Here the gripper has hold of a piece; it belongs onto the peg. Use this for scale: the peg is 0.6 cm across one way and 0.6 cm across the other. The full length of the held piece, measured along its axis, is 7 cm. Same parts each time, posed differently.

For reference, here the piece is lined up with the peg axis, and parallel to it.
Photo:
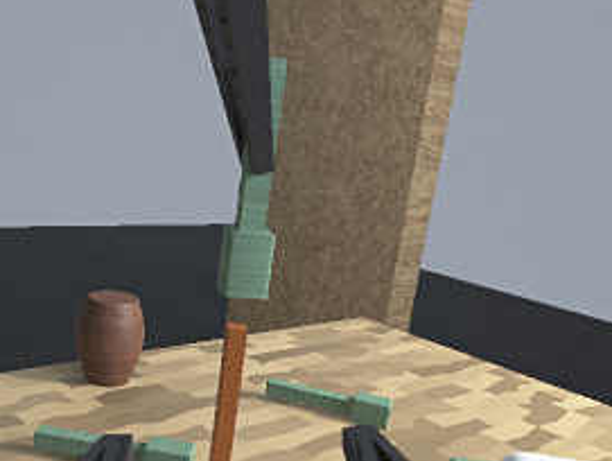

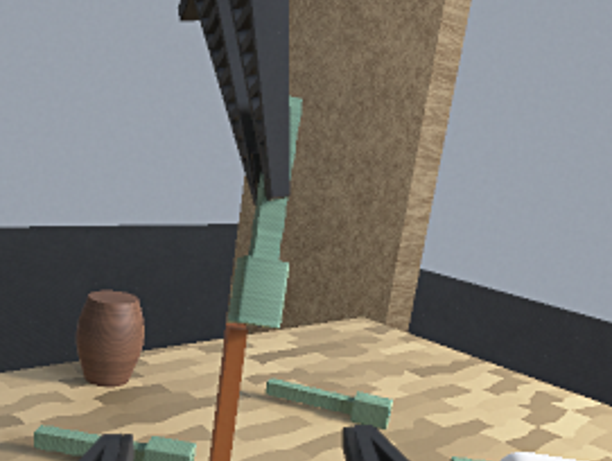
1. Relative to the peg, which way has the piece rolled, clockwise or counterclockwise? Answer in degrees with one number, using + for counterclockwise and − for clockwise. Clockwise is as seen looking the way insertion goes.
-1
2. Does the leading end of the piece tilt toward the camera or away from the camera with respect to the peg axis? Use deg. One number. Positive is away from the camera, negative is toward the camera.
-17
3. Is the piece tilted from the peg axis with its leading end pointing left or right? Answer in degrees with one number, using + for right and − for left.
-1
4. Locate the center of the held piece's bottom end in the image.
(253, 324)

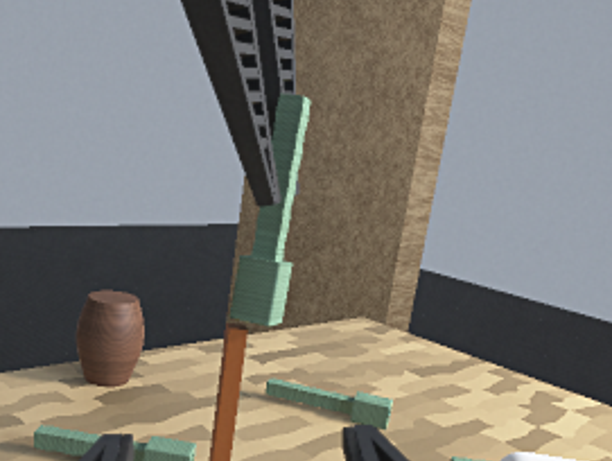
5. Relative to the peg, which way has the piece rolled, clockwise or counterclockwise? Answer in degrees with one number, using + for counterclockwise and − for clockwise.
-33
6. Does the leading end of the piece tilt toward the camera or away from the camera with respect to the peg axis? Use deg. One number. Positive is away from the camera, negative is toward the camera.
-8
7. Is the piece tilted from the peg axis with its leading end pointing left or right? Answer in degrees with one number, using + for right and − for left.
-2
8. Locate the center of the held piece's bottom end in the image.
(255, 320)

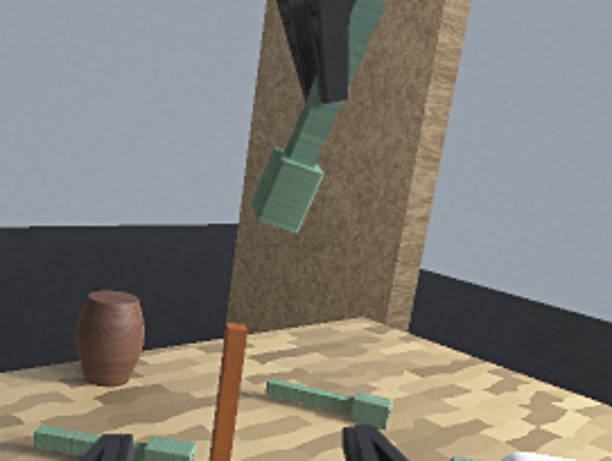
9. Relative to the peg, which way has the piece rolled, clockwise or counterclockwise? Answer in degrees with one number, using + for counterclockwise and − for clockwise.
0
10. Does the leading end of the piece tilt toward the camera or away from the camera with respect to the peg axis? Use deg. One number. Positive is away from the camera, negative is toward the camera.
10
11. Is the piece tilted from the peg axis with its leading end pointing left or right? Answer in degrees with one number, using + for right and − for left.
-15
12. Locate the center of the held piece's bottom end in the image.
(273, 219)
